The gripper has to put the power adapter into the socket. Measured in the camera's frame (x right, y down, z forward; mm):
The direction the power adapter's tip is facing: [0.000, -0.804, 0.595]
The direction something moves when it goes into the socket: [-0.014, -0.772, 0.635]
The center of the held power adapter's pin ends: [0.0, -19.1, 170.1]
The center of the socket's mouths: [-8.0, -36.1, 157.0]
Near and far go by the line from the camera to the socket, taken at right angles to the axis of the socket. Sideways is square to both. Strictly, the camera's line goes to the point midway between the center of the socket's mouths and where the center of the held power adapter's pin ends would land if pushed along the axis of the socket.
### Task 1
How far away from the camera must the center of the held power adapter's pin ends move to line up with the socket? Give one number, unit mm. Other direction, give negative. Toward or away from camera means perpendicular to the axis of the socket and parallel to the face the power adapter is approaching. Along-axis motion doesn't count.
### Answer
-21

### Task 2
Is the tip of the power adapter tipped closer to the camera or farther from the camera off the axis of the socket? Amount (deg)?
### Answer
3 degrees closer

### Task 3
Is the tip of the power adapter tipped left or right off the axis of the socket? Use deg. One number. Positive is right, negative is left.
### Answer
1

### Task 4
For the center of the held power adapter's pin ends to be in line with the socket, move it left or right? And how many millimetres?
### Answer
8 mm left
